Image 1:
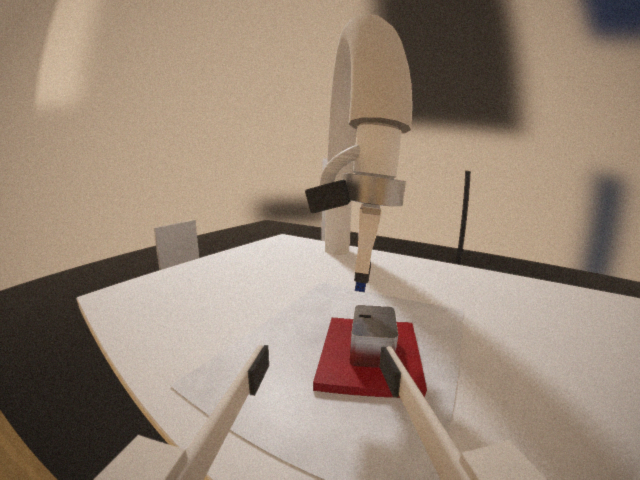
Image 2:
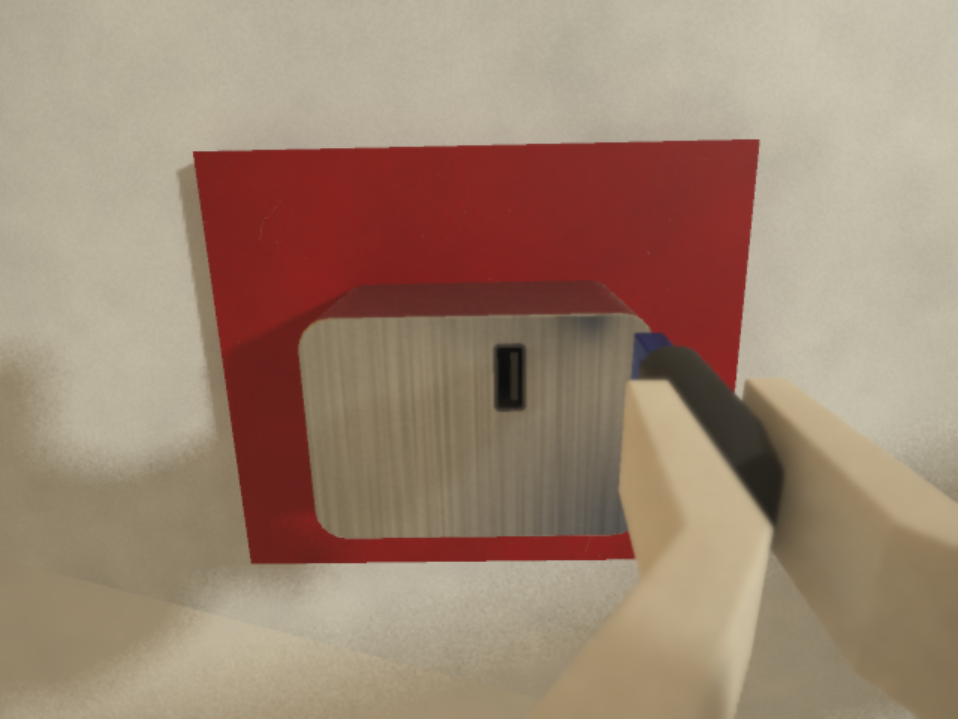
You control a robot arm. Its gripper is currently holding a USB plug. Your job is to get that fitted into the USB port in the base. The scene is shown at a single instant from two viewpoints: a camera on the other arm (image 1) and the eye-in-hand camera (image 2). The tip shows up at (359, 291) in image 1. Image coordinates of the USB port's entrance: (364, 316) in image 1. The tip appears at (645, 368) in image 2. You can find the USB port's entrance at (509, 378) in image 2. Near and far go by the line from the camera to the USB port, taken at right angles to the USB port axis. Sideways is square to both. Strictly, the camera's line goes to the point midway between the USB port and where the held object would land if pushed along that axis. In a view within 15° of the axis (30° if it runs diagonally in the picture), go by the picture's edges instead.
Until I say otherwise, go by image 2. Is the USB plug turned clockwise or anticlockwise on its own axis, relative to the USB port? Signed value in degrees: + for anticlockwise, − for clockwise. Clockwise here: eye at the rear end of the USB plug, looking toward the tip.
0
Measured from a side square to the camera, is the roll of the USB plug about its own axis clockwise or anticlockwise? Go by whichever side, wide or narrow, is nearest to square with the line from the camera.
Clockwise
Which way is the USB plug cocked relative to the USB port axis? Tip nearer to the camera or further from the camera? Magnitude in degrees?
Nearer, 5°
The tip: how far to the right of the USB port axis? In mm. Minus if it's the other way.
22.1
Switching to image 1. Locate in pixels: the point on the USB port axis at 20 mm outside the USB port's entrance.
(366, 300)
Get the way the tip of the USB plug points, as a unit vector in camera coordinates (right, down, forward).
[-0.10, 0.96, 0.27]
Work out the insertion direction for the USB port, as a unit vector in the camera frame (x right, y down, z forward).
[-0.02, 0.96, 0.27]
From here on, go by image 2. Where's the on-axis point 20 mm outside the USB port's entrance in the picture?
(514, 416)
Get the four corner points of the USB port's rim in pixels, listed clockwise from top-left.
(497, 347), (522, 347), (522, 407), (497, 408)
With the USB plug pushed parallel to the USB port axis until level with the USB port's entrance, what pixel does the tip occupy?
(618, 335)
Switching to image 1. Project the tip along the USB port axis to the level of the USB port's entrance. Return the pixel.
(358, 307)
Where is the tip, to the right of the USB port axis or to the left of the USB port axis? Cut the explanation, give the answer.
Left
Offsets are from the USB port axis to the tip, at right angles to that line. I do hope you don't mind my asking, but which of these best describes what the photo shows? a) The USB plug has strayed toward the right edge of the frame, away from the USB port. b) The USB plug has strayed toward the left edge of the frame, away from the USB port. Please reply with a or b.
b
